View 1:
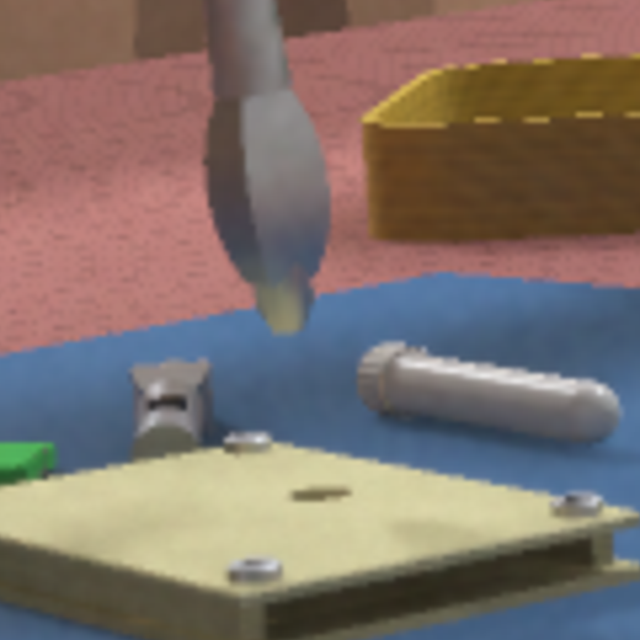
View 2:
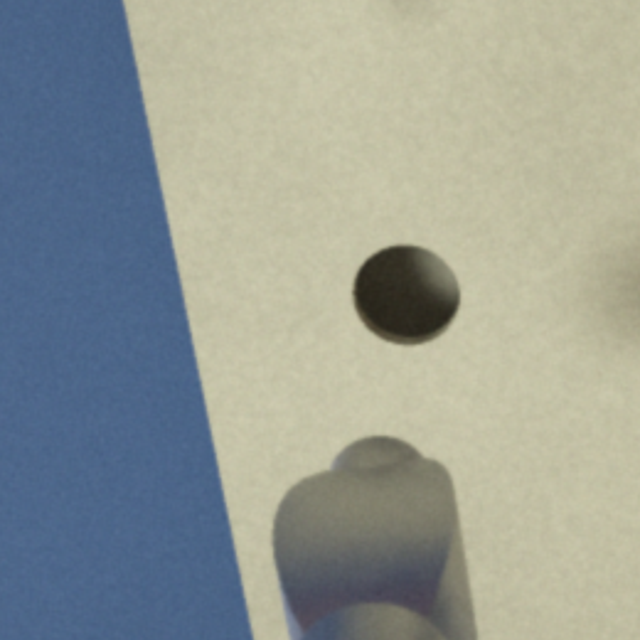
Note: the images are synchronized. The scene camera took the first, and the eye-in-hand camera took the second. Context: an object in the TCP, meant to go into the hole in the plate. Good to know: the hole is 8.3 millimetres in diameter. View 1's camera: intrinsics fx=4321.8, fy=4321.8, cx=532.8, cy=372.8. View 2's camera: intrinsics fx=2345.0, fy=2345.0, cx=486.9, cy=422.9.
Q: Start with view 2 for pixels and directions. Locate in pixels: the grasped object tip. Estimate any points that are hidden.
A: (380, 464)
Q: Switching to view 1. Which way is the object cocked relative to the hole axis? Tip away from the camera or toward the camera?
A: Away
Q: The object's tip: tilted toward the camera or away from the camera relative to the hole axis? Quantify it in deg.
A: Away, 4°
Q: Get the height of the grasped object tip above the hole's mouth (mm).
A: 20 mm
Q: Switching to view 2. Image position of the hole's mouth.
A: (406, 295)
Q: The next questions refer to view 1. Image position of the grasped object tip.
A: (289, 329)
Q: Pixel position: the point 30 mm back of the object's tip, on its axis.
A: (252, 88)
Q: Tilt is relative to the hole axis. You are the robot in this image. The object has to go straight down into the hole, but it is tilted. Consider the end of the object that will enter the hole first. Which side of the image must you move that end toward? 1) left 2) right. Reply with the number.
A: 1
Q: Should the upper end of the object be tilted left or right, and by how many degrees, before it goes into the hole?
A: Right, 5 degrees
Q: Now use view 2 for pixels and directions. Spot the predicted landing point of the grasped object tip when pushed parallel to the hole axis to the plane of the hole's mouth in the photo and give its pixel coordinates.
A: (409, 352)
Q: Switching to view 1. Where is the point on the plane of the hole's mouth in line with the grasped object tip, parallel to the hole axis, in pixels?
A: (301, 489)
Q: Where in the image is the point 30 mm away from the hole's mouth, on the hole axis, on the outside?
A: (301, 250)
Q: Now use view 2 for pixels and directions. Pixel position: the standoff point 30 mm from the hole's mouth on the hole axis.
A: (358, 466)
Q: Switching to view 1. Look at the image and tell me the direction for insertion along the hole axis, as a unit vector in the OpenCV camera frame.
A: [0.06, 0.99, 0.16]
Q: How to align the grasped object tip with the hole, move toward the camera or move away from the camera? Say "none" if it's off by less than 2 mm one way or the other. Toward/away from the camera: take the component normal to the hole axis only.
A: Toward
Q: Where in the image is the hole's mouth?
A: (319, 494)
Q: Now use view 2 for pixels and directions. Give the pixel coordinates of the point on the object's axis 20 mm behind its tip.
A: (376, 598)
